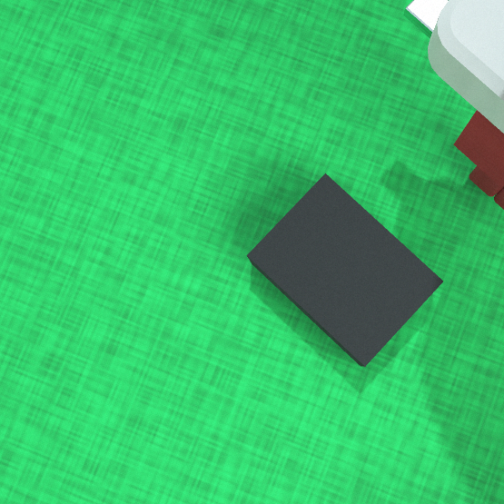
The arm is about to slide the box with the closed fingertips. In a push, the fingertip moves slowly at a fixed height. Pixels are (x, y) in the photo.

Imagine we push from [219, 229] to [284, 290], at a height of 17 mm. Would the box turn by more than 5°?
Yes.
